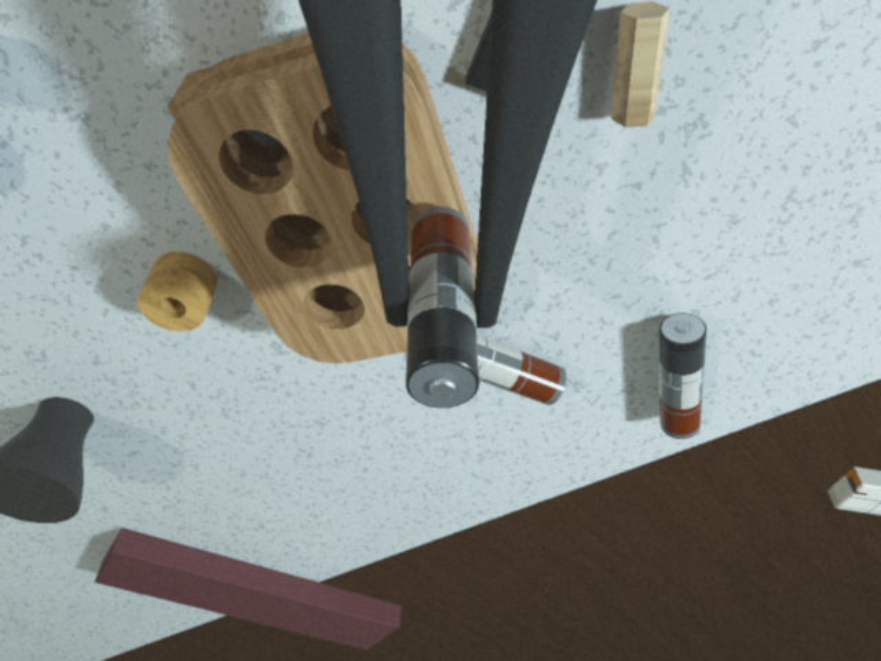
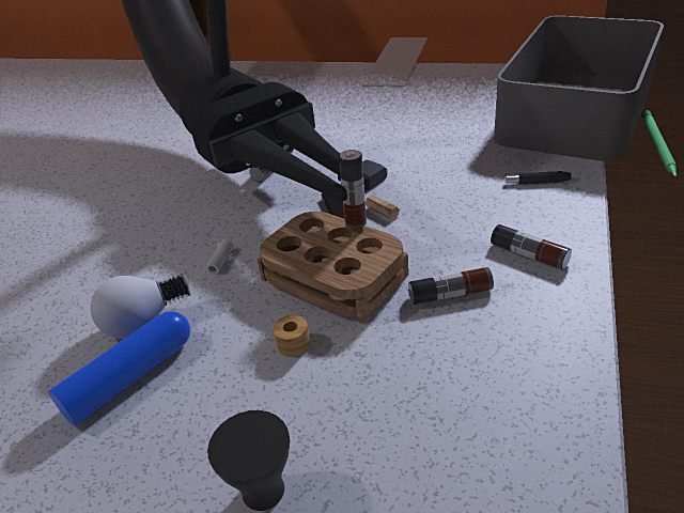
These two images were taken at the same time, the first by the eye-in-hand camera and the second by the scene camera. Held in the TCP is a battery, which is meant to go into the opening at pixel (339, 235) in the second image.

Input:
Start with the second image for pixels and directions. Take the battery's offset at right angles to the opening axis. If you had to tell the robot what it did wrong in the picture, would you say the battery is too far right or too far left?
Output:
I'd say it's too far right.
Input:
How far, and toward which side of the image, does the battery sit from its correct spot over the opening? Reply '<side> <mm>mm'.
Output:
right 11mm
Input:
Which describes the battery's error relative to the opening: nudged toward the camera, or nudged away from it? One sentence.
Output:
It's nudged away from the camera.
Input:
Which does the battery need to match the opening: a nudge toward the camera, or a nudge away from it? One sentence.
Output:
It needs a nudge toward the camera.
